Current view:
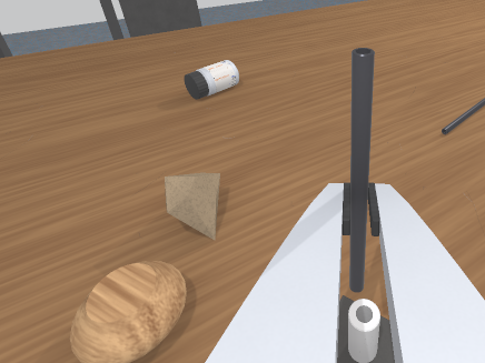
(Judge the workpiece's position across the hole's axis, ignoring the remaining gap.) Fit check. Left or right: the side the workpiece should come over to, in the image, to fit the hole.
Right

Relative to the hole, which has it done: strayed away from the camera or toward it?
away
